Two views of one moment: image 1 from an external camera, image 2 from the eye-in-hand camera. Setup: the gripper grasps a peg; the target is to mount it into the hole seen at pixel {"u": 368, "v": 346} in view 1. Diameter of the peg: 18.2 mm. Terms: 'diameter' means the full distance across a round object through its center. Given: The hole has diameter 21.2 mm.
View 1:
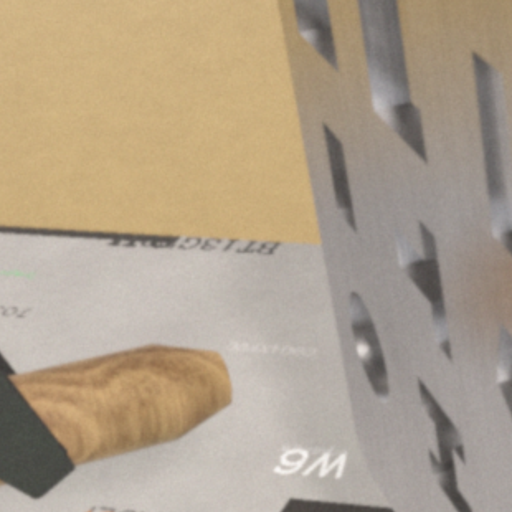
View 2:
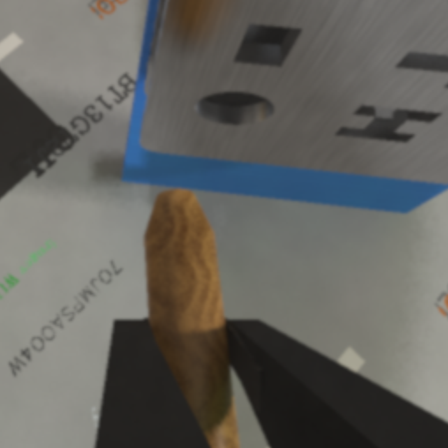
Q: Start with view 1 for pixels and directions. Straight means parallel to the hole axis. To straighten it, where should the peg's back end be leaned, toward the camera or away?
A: It should be leaned away from the camera.
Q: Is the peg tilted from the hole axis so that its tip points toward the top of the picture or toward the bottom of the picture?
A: Down
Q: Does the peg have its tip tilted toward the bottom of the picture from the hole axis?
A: Yes
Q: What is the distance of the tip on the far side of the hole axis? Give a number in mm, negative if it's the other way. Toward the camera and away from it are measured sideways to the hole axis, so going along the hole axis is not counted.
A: 15.2
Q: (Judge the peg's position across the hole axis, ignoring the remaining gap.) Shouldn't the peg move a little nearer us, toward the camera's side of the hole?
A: Yes
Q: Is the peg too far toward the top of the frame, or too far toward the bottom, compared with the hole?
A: Too far toward the top
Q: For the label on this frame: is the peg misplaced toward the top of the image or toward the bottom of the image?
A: Top
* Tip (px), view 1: x=221, y=378
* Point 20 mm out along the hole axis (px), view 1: x=261, y=377
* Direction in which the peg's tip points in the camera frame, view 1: [0.83, -0.24, 0.51]
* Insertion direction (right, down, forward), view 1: [0.89, -0.28, 0.36]
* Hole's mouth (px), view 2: x=234, y=109
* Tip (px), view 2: x=175, y=197
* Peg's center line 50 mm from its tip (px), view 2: x=193, y=402
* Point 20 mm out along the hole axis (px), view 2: x=233, y=178
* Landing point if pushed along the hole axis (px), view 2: x=180, y=112
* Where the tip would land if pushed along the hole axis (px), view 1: x=350, y=342
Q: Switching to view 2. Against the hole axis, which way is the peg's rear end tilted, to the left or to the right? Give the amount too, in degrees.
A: Right, 8°
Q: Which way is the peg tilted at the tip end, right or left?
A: Left
